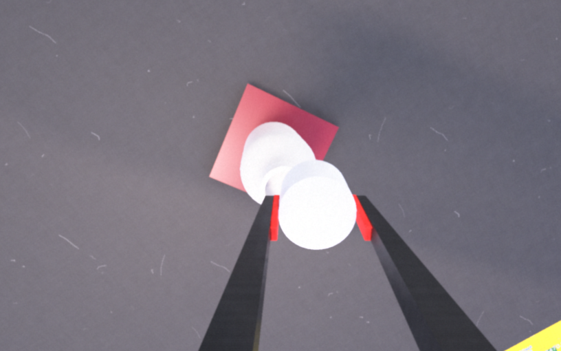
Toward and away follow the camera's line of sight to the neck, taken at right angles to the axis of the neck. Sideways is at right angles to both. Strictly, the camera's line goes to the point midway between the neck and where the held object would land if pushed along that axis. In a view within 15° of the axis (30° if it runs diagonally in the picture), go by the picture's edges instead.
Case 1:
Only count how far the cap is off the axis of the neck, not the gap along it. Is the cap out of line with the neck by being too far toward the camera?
Yes
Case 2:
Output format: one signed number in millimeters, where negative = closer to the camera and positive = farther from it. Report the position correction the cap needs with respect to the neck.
3.1
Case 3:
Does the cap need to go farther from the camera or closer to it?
Farther from the camera, by 3.1 mm.
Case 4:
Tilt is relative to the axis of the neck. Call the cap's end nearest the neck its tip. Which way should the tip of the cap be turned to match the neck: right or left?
Left
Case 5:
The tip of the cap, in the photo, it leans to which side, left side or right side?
right
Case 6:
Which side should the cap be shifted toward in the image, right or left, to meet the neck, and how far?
Left, 12.8 mm
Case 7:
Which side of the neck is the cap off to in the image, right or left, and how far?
Right, 12.8 mm
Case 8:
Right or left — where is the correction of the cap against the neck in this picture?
Left
